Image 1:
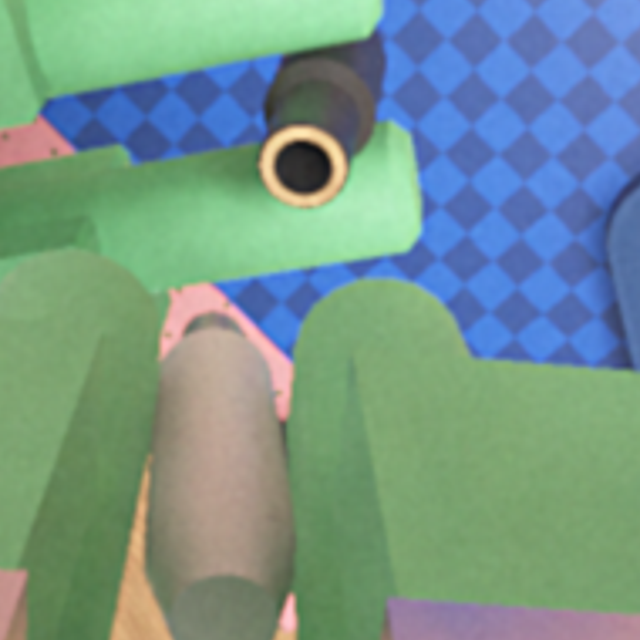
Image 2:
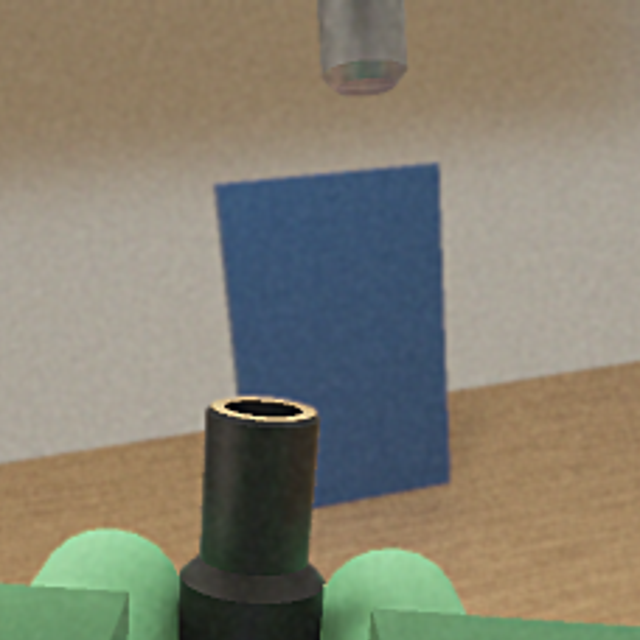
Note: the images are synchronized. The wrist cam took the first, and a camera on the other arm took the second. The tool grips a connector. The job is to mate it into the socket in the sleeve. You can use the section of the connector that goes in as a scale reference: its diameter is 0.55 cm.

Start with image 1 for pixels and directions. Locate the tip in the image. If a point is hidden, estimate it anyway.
[212, 338]

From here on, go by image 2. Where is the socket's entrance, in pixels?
[263, 409]

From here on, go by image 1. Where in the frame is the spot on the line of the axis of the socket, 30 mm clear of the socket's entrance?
[256, 321]

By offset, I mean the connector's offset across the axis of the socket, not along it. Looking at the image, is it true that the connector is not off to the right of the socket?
Yes

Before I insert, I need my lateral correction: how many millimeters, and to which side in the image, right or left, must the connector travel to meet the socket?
2.9 mm, right

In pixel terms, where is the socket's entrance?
[303, 167]

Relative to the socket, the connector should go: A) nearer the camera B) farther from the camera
A

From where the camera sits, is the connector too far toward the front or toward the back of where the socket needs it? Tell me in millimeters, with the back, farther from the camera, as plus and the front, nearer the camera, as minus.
+7.6 mm

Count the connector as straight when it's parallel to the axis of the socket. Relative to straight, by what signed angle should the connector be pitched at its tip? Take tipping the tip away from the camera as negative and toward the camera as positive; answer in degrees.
+14°

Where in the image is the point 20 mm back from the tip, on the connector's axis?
[216, 430]

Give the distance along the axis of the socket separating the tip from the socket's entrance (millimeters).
22.2

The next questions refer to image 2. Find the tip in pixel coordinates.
[365, 87]

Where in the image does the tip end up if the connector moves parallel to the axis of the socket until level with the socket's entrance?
[333, 432]

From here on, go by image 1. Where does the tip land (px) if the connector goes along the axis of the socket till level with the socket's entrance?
[252, 225]
